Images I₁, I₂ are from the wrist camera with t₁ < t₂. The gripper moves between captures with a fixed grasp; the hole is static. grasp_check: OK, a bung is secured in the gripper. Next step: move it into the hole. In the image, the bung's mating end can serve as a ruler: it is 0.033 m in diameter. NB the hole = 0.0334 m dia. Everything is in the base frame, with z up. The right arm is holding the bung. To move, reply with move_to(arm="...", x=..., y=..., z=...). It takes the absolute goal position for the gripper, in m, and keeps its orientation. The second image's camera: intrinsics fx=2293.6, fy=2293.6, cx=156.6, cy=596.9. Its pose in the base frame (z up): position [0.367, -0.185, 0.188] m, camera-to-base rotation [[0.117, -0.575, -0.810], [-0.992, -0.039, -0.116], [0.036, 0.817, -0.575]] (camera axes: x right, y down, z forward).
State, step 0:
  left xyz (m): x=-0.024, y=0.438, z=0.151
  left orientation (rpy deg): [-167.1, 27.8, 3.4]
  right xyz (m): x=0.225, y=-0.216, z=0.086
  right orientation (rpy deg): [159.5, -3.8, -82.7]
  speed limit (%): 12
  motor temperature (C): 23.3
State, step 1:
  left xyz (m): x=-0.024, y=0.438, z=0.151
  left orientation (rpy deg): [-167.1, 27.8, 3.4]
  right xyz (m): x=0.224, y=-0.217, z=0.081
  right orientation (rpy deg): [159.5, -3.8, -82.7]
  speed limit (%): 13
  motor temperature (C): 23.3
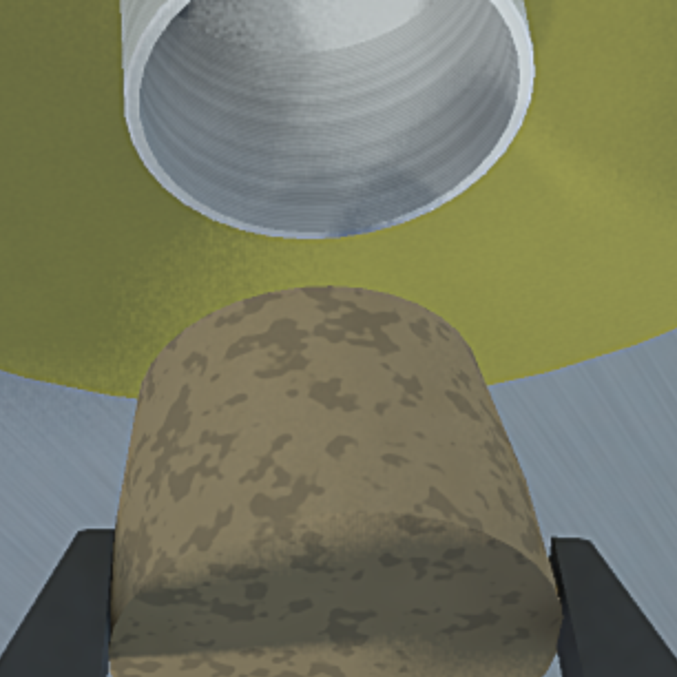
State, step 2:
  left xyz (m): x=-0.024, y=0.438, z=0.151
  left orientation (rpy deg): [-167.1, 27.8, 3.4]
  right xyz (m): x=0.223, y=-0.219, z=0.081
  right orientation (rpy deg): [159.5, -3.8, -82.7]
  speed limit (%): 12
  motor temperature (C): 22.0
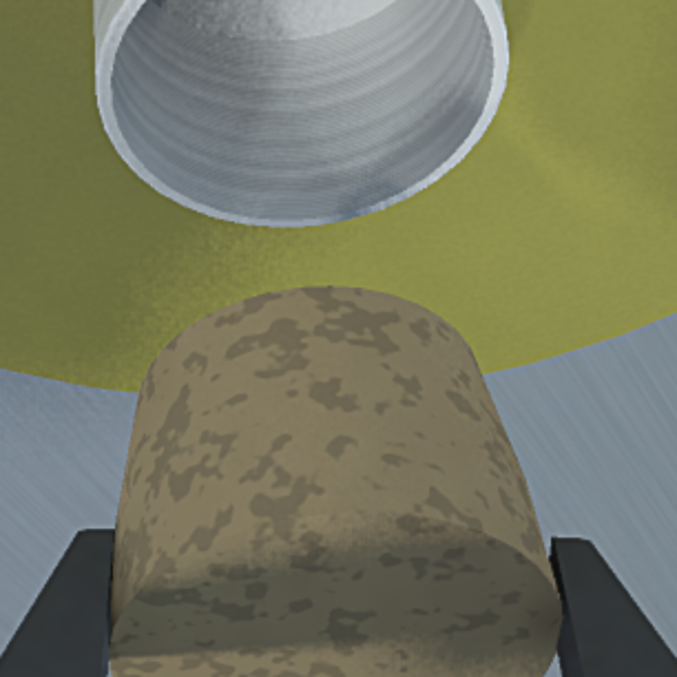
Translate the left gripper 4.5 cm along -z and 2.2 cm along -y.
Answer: move_to(arm="left", x=-0.024, y=0.416, z=0.106)

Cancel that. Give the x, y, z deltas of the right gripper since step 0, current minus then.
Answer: x=-0.002, y=-0.003, z=-0.005
